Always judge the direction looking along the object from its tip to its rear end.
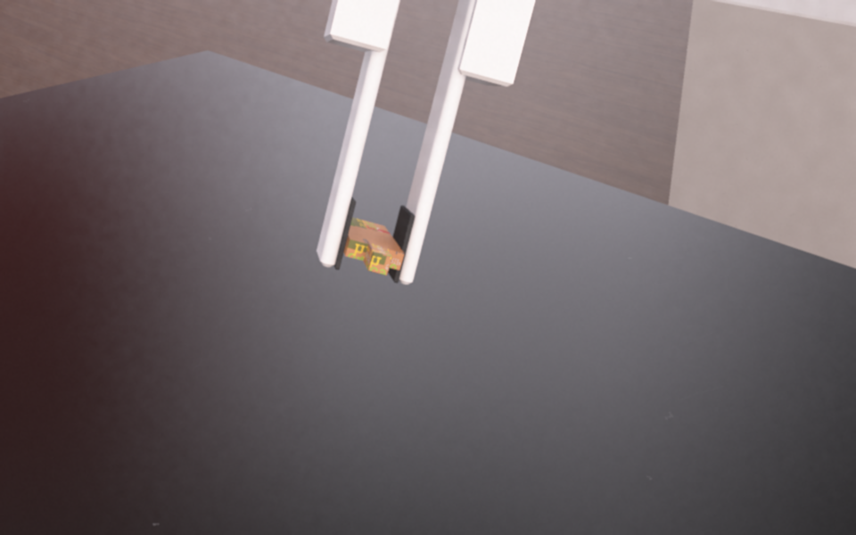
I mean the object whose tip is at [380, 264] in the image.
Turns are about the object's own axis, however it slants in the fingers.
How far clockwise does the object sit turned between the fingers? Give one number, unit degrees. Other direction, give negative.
1.9
